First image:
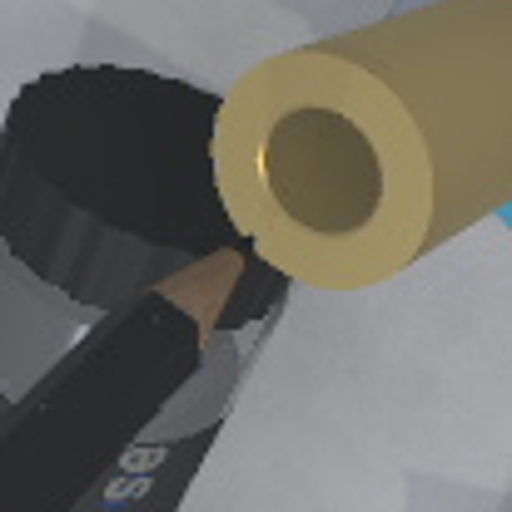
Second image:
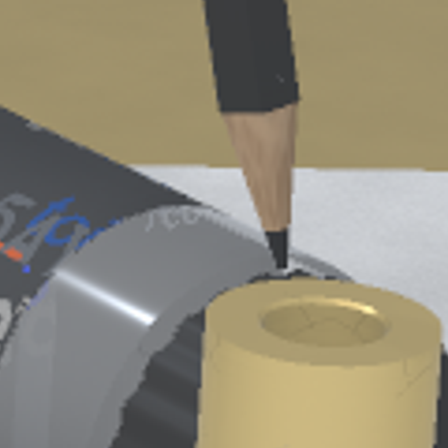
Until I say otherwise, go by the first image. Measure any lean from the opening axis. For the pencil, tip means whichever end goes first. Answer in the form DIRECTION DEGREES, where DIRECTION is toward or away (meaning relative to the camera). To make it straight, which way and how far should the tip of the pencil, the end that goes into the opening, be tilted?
away 2
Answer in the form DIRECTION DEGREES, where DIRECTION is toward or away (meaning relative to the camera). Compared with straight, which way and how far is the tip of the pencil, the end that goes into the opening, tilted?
toward 2
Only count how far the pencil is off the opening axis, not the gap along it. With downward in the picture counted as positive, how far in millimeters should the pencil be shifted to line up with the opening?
-2.6 mm
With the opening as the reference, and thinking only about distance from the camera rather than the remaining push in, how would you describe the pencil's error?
Further from the camera than the target
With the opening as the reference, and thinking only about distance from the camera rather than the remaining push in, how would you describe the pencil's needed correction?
Closer to the camera
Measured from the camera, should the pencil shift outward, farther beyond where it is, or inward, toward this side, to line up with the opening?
Inward
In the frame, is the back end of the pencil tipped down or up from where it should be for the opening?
down
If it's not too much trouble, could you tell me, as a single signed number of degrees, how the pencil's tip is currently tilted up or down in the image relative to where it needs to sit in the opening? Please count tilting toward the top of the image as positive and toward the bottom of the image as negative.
+11°
